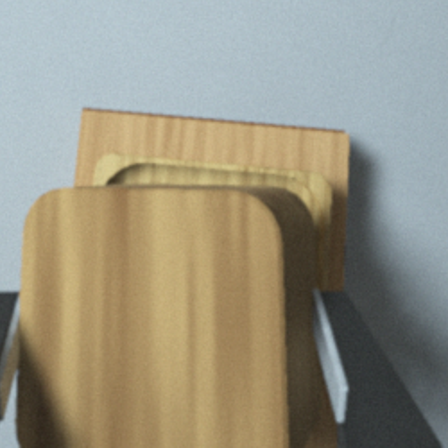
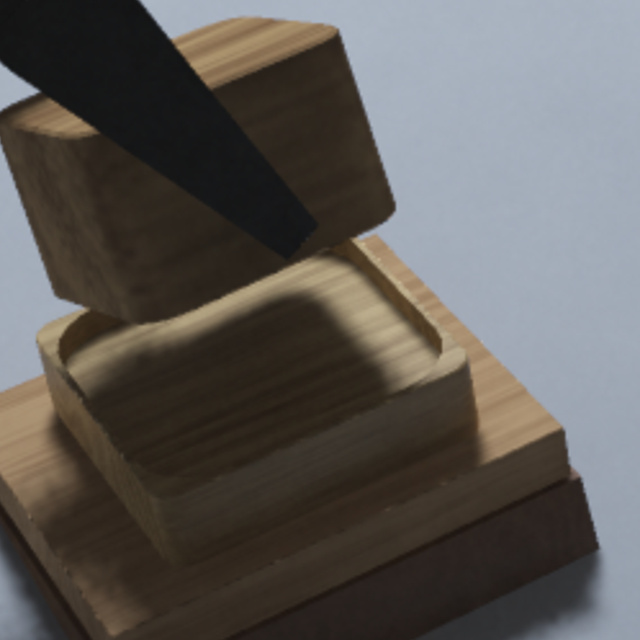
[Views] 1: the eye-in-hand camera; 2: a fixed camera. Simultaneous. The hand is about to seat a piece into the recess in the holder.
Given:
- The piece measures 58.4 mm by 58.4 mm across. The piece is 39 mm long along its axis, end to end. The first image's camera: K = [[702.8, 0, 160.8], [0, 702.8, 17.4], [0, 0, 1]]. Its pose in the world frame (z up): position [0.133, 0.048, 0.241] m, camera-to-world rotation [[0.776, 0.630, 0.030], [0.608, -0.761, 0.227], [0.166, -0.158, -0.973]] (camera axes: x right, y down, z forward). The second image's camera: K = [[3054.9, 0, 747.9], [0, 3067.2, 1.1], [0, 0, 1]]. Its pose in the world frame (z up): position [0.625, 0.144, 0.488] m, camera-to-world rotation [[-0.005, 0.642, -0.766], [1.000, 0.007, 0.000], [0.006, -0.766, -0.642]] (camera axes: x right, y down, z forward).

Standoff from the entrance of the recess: 21.6 mm
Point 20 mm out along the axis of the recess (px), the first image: (209, 303)
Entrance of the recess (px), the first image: (205, 287)
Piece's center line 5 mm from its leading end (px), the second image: (217, 230)
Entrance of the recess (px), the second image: (248, 345)
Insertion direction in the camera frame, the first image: [0.01, 0.18, 0.98]
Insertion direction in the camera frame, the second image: [0.09, 0.85, 0.52]
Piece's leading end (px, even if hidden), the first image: (201, 303)
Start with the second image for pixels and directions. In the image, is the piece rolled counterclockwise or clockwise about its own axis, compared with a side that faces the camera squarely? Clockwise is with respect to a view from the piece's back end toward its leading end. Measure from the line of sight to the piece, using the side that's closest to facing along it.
Counterclockwise
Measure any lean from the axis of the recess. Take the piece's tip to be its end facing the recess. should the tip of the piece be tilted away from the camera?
yes
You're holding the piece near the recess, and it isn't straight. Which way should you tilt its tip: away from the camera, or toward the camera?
away
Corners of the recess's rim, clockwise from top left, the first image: (101, 158), (327, 178), (316, 424), (77, 400)
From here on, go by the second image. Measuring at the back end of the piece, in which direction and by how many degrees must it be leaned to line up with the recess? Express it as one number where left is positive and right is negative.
-6°
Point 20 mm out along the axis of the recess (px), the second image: (230, 265)
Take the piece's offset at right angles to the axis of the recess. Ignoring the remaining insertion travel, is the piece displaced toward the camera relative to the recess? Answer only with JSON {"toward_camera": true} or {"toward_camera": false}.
{"toward_camera": false}
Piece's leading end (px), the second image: (225, 254)
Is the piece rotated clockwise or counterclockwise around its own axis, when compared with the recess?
Counterclockwise
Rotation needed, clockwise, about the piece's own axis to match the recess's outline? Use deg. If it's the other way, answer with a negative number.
5
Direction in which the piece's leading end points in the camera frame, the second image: [0.28, 0.94, 0.22]
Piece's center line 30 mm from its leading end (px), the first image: (157, 328)
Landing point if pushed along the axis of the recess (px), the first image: (197, 286)
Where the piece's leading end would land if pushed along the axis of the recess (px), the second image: (244, 340)
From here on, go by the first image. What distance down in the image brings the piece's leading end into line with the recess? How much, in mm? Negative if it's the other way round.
0.2
